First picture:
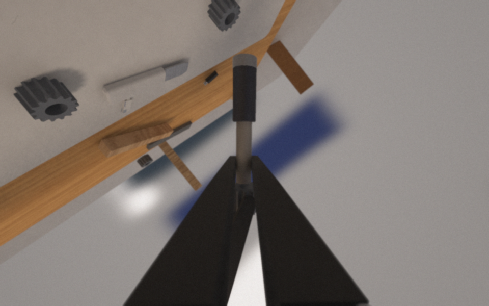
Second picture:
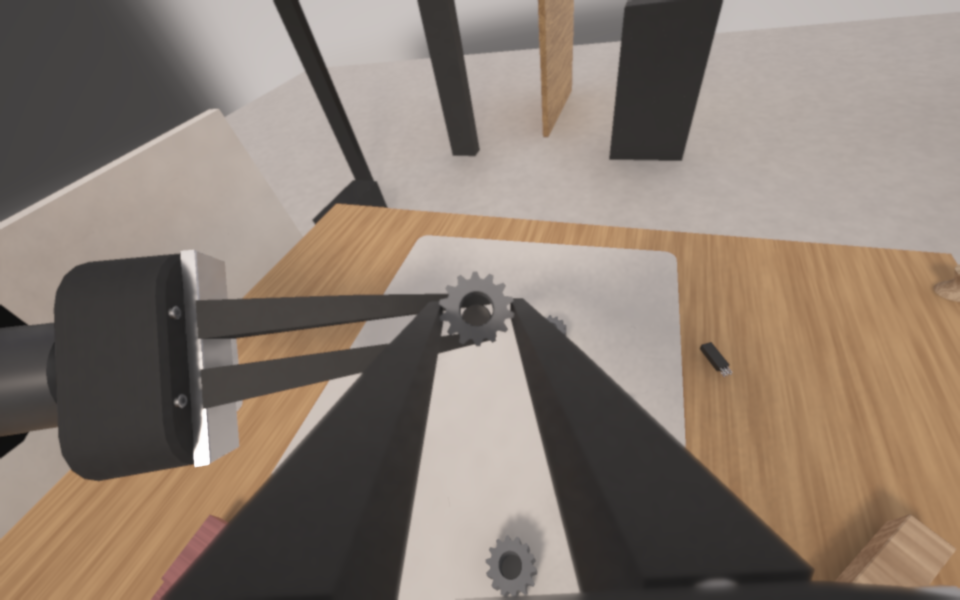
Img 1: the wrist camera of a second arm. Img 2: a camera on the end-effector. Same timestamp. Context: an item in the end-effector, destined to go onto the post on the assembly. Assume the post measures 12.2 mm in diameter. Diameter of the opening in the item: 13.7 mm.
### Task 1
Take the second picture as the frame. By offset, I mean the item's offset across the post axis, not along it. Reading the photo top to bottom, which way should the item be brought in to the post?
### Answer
Toward the bottom

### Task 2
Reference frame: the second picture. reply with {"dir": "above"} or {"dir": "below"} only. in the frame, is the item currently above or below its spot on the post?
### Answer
{"dir": "above"}
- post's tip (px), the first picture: (243, 181)
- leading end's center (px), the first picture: (247, 186)
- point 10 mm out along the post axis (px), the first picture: (243, 193)
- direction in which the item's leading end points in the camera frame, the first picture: [0.01, -0.99, -0.14]
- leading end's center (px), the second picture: (476, 310)
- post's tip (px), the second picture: (476, 318)
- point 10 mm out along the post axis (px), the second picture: (476, 317)
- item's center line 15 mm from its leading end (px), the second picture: (476, 308)
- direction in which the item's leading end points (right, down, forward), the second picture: [-0.01, 0.06, 1.00]
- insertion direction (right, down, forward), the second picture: [-0.01, 0.06, 1.00]
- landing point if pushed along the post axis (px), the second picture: (476, 310)
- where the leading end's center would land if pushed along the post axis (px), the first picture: (247, 181)
